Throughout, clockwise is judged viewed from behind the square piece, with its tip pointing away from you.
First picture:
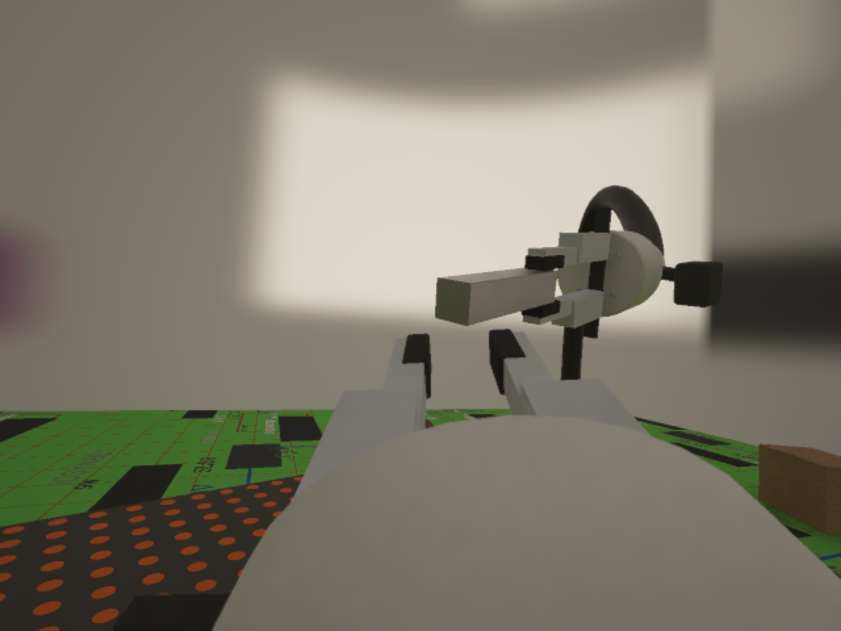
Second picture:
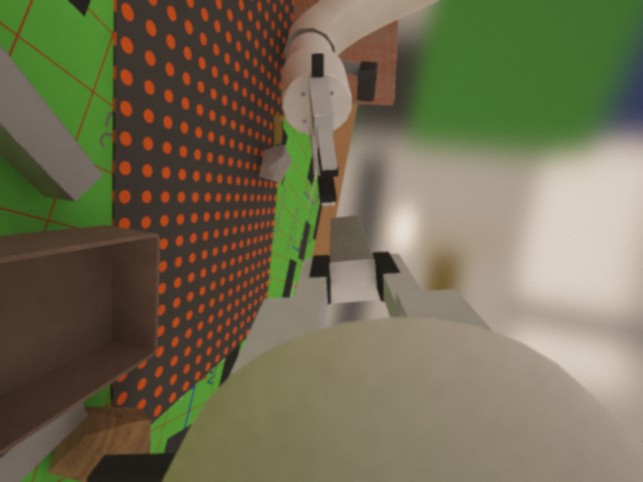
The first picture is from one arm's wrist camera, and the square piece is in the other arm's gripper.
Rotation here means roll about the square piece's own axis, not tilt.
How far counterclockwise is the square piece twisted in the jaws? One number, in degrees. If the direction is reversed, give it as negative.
2
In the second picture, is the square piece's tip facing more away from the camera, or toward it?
Away
